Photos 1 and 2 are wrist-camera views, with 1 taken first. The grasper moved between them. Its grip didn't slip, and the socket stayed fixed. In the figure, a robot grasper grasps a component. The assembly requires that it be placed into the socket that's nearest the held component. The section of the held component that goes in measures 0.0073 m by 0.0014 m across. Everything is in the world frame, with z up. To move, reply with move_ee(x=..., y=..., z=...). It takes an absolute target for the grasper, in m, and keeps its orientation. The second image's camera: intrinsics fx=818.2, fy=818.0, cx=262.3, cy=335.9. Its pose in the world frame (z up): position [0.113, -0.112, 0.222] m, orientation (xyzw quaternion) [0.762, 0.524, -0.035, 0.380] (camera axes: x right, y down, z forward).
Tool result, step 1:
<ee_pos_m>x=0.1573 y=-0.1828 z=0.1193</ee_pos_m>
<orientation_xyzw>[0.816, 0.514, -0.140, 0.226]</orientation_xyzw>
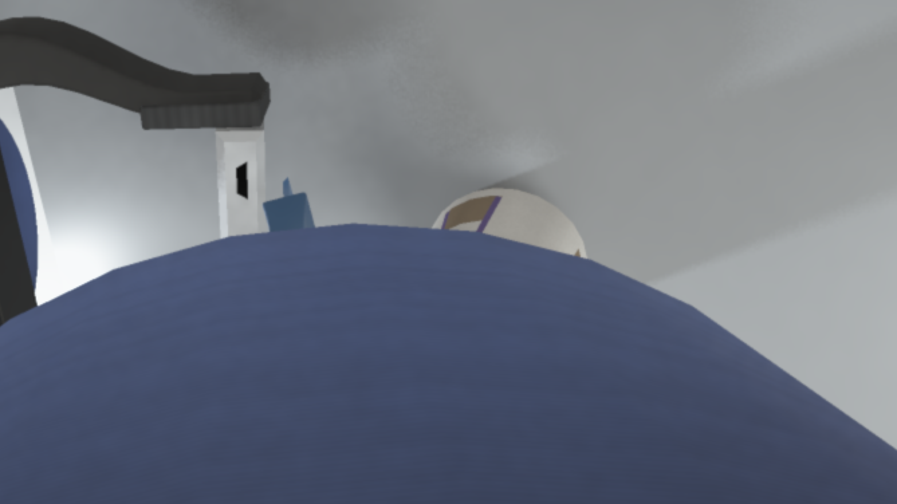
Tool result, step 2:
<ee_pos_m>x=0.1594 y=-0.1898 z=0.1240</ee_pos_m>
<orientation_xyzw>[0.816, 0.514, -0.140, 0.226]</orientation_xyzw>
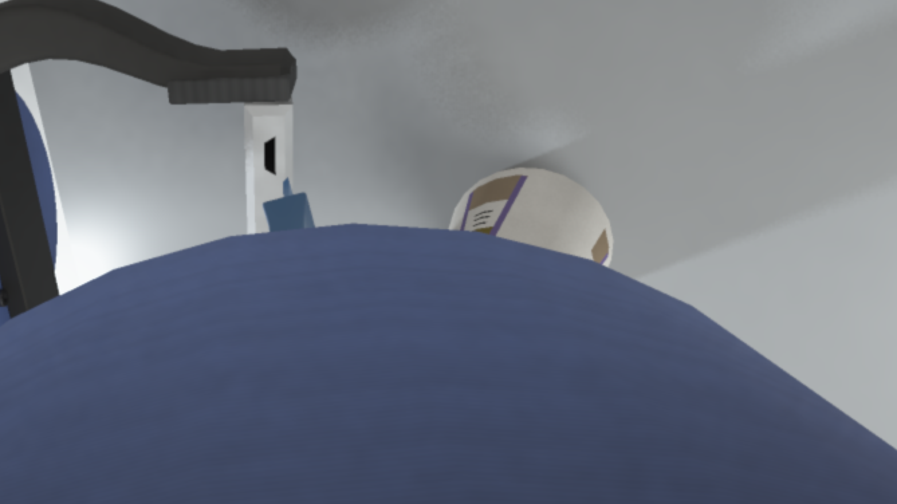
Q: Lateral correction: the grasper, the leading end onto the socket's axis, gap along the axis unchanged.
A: move_ee(x=0.1554, y=-0.1916, z=0.1256)

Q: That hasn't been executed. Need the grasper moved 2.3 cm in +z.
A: move_ee(x=0.1594, y=-0.1898, z=0.1470)
